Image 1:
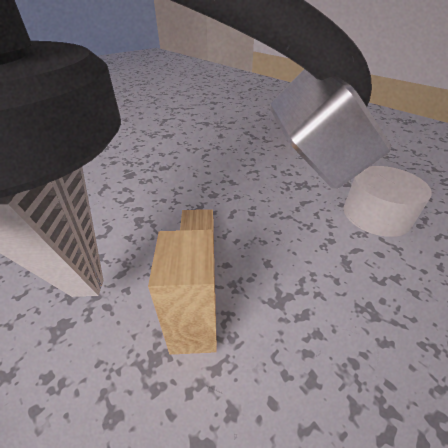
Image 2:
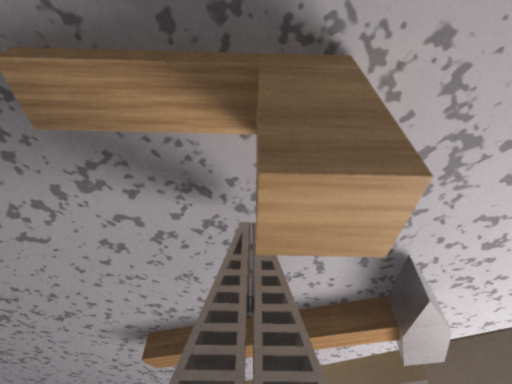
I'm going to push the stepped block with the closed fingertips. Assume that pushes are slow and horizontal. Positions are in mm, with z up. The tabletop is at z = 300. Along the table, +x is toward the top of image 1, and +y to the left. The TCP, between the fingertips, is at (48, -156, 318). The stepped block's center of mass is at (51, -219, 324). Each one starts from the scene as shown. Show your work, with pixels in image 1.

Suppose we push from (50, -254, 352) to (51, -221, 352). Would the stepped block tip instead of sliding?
Center of mass: (192, 279)
Path: (253, 247) to (190, 246)
The push is 52 mm up, and the edge of the base is 13 mm past the center of mass.
Tipping takes table friction over about 0.2, and most tables have more.
Answer: Yes

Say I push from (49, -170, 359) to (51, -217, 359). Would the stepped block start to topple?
Center of mass: (192, 279)
Path: (87, 239) to (182, 236)
The push is 59 mm up, and the edge of the base is 14 mm past the center of mass.
Tipping takes table friction over about 0.2, and most tables have more.
Answer: Yes

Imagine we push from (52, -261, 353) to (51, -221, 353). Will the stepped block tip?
Center of mass: (192, 279)
Path: (266, 243) to (191, 246)
The push is 53 mm up, and the edge of the base is 13 mm past the center of mass.
Tipping takes table friction over about 0.2, and most tables have more.
Answer: Yes
